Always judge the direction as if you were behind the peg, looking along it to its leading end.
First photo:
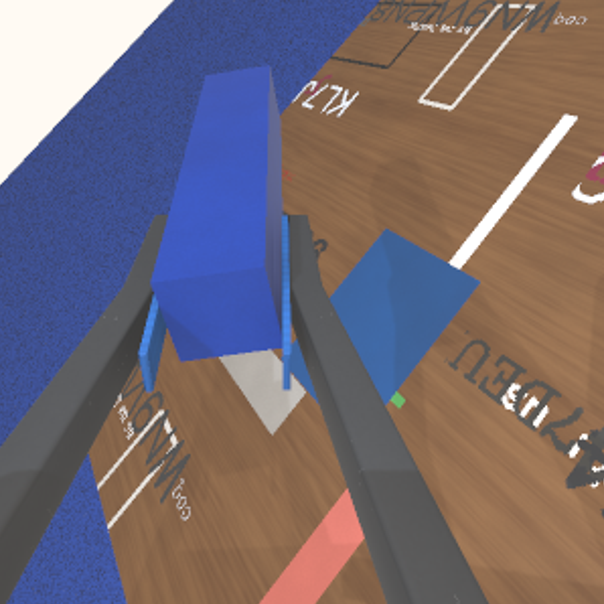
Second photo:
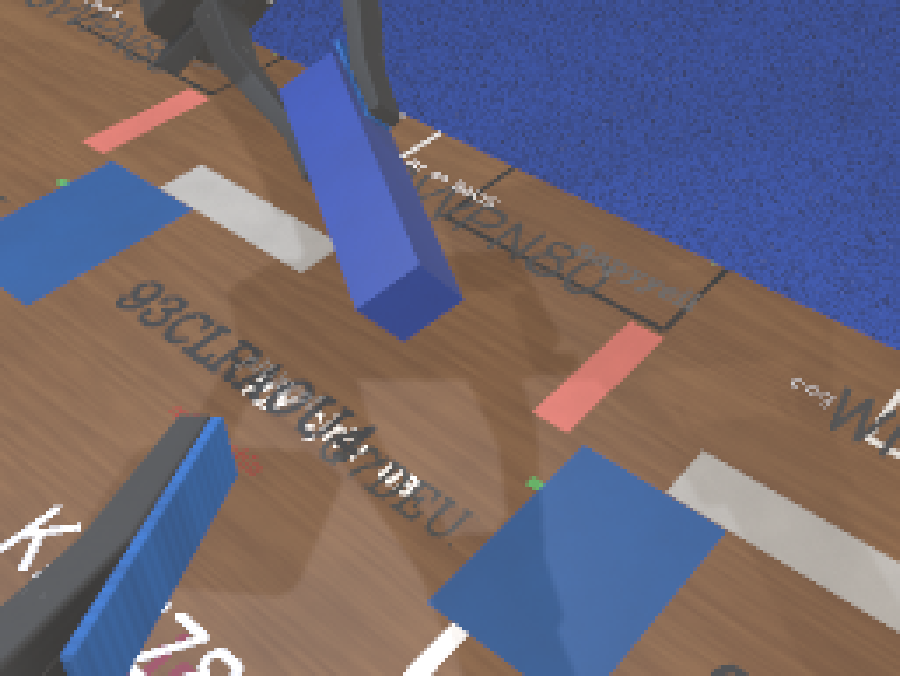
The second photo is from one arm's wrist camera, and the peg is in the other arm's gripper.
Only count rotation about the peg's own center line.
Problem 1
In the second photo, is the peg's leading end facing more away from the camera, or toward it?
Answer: toward
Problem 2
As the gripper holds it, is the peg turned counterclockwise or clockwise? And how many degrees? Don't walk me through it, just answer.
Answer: counterclockwise, 10°
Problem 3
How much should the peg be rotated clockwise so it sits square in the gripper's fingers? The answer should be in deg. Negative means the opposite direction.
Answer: 10
